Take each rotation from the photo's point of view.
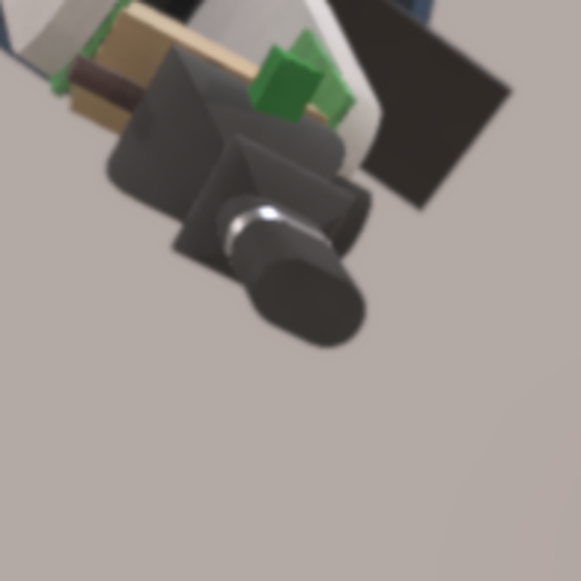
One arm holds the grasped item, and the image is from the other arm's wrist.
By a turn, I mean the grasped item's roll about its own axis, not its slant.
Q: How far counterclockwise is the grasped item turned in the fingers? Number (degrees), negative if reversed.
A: 7.0
